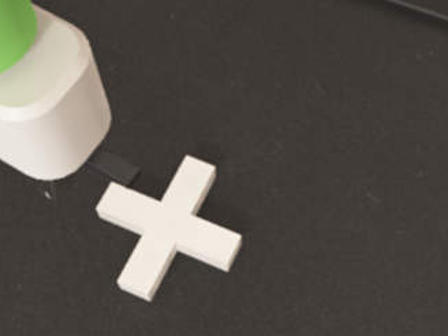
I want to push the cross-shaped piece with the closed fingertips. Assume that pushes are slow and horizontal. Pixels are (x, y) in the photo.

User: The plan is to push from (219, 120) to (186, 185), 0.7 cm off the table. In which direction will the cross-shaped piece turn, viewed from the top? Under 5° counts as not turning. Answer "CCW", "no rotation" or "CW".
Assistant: no rotation
